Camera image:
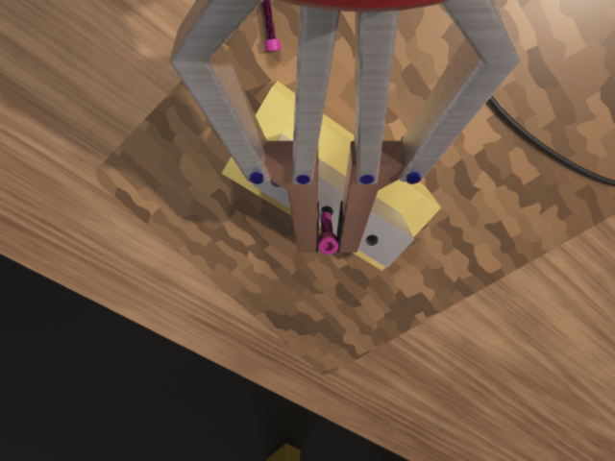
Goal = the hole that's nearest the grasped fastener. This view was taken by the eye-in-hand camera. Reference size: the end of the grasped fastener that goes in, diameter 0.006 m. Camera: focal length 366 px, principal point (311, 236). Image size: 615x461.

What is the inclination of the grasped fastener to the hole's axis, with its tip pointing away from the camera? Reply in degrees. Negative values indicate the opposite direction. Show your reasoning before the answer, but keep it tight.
If it were straight, the grasped fastener would be seen about 26° from end-on
It's seen about 26° from end-on
Its tail end leans 26 - 26 = 0°
So: 0
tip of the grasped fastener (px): (325, 217)
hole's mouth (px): (326, 211)
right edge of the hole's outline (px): (333, 211)
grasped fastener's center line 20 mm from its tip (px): (327, 235)
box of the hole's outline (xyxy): [320, 205, 333, 217]
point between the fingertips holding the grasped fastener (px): (327, 242)
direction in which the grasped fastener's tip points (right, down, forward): [0.00, -0.48, 0.88]
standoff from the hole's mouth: 6.3 mm
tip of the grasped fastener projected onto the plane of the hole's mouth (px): (325, 212)
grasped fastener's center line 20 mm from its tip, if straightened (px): (327, 235)
